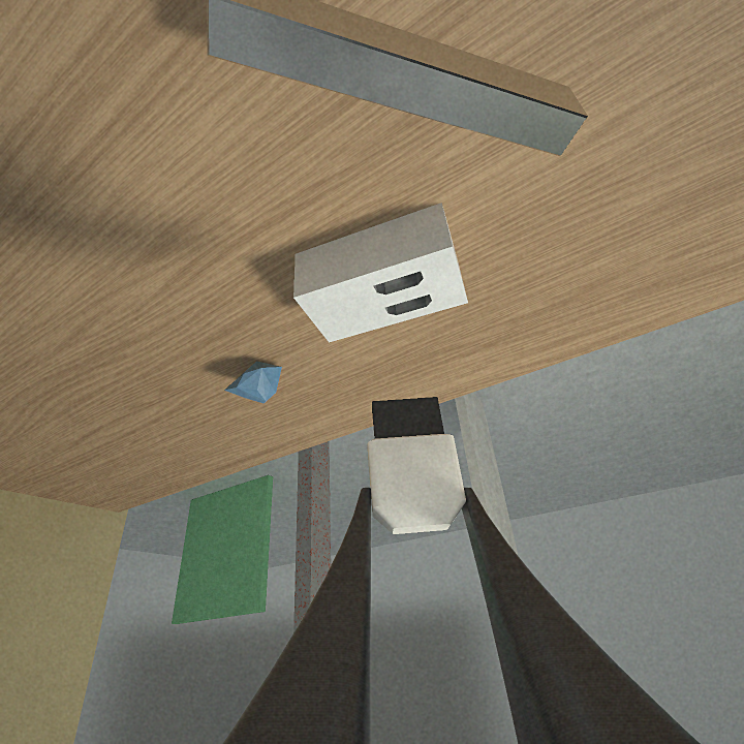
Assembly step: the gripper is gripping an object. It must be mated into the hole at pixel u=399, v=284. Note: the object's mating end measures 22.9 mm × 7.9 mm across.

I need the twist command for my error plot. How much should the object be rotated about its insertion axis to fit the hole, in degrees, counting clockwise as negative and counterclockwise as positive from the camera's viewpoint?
21°

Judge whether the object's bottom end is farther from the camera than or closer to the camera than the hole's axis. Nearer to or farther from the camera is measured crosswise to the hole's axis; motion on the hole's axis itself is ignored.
Closer

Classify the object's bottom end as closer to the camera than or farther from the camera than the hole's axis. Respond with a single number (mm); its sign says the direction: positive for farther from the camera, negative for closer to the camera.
-17

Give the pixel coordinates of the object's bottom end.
(404, 404)

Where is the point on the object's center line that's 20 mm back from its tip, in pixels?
(411, 457)

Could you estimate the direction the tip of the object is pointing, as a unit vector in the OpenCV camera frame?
[-0.08, -0.84, 0.54]

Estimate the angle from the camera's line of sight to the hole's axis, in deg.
46

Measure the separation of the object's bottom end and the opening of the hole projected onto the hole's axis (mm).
73

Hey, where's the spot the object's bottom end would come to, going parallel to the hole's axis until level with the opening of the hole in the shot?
(386, 259)
